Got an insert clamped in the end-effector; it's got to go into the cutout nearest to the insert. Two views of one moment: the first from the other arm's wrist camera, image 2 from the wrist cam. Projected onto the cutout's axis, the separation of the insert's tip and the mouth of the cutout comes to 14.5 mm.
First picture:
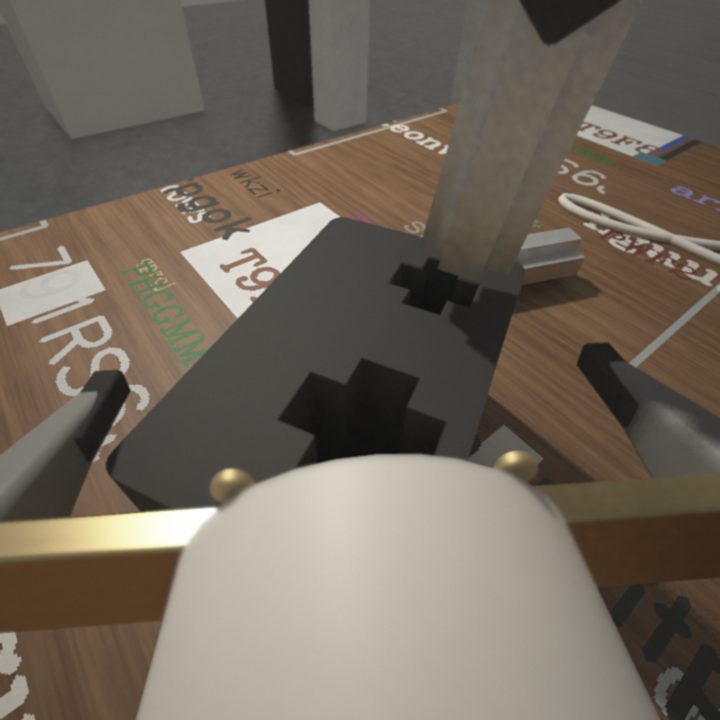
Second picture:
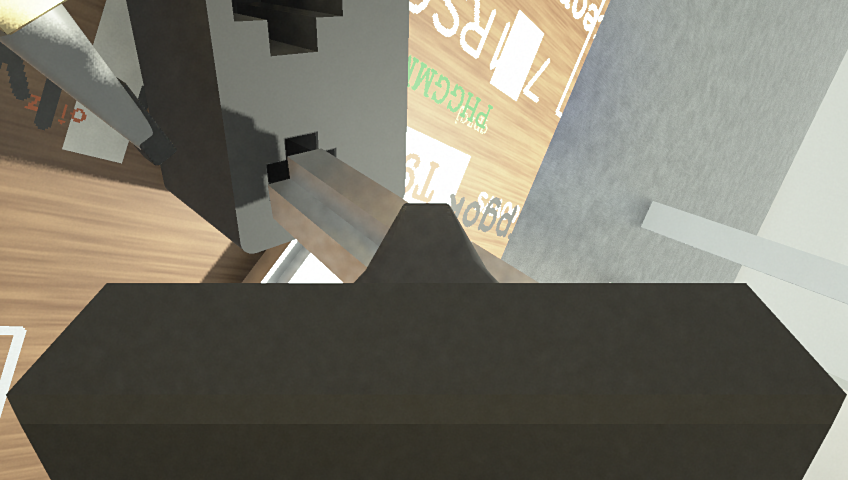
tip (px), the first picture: (467, 250)
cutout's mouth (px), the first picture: (434, 283)
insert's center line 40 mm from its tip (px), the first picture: (526, 93)
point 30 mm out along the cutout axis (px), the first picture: (452, 191)
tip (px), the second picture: (308, 190)
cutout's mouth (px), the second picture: (303, 173)
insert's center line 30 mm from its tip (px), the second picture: (360, 229)
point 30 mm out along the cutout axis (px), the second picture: (358, 202)
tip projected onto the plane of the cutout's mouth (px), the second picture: (284, 176)
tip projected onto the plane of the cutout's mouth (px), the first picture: (457, 291)

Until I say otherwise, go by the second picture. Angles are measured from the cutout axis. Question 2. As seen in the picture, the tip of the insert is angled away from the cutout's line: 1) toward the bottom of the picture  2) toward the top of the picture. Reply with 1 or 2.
2

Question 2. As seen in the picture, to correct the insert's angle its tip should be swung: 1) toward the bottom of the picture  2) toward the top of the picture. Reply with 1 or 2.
1

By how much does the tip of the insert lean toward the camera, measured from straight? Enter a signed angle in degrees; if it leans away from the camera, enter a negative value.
-4°

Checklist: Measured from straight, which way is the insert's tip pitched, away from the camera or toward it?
The tip is pitched 4° away from the camera.

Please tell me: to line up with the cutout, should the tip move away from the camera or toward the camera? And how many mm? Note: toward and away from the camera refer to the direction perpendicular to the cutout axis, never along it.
away, 6.0 mm

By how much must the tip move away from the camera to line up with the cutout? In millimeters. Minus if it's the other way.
6.0
